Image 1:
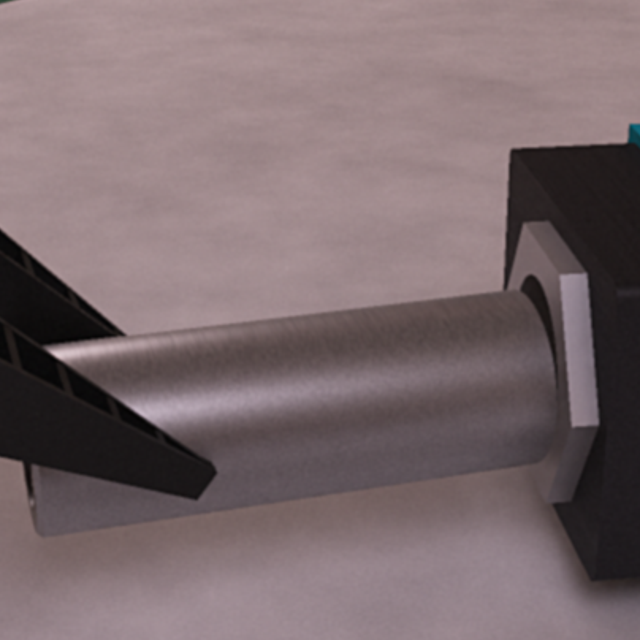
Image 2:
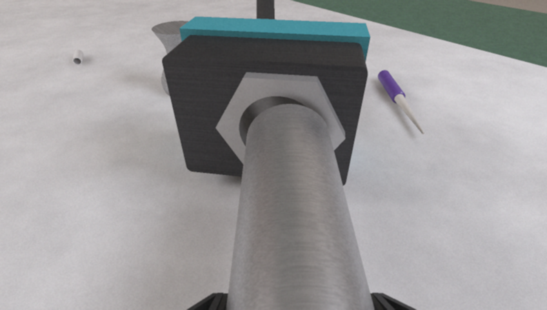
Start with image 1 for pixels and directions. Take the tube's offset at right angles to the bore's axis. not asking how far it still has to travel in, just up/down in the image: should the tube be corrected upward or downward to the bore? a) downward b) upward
b
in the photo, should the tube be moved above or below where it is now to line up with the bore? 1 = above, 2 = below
1
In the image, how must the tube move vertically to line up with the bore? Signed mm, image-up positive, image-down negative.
+3.0 mm
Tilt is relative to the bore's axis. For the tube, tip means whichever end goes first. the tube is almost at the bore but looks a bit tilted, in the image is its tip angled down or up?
its tip is angled up.
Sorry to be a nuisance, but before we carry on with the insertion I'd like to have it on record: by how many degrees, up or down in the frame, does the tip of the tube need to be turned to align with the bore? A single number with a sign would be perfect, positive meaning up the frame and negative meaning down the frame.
-4°
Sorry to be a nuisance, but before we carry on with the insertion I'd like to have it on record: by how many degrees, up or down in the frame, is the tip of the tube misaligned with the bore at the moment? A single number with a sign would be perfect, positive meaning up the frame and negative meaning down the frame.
+4°
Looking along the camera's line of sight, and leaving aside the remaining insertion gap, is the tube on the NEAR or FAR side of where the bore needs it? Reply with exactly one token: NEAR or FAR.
NEAR
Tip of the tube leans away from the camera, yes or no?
Yes
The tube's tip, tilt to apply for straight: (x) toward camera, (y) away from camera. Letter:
x
